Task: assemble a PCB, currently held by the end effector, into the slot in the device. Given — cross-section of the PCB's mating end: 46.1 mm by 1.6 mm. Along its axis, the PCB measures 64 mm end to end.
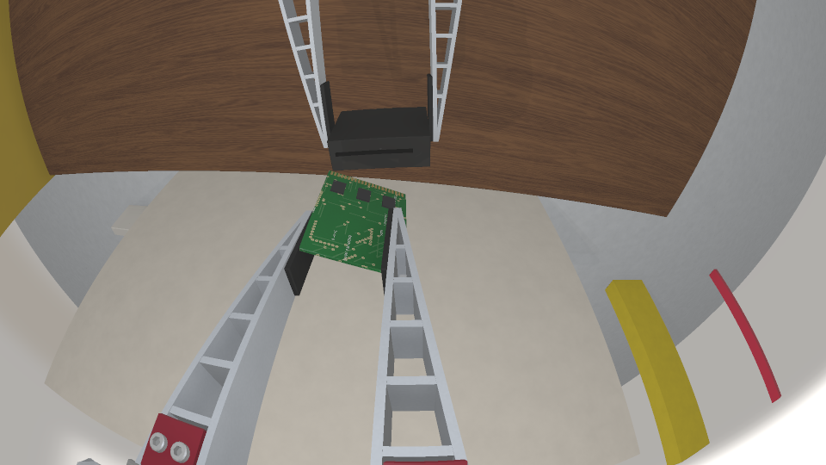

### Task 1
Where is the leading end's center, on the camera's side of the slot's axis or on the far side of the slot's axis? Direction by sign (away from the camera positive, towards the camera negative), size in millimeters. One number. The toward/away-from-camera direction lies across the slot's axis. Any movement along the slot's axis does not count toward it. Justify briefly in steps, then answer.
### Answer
Leading end at (367,183), slot at (373,152)
Gap along the axis ≈ 18.8 mm
Pushed straight in, it lands at (370,165)
Its miss has a component of 13.7 px away from the camera
Scale that way ≈ 1.4 px/mm
Offset = 13.7 / 1.4 = 9.8 mm
So: 9.8
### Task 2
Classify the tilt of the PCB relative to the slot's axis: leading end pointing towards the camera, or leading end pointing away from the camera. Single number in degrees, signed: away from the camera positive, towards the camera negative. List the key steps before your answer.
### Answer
If it were straight, the PCB would be seen about 36° from end-on
It's seen about 31° from end-on
Its tail end leans 36 - 31 = 5° towards the camera, so its leading end points away from the camera
So: 5
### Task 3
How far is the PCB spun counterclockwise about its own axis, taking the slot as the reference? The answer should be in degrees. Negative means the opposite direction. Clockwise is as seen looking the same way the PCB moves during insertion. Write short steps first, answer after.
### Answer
Across its leading end, its midline runs from (329,171) to (404,194)
Matched to the slot, that would run from (329,185) to (407,181)
So it's rolled about 24° clockwise
So: -24
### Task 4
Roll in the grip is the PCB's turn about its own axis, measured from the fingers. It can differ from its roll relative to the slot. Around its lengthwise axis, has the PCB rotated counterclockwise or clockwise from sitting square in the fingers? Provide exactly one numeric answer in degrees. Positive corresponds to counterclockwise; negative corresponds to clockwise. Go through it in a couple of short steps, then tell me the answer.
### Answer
Across its leading end, its midline runs from (329,171) to (404,194)
Square in the fingers, that would run from (329,185) to (407,181)
So it's rolled about 24° clockwise
So: -24
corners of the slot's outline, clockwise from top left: (335,152), (413,148), (413,152), (335,156)
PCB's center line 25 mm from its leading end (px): (363,208)
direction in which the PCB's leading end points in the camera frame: [-0.03, -0.64, 0.77]
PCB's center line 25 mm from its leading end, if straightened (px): (362,211)
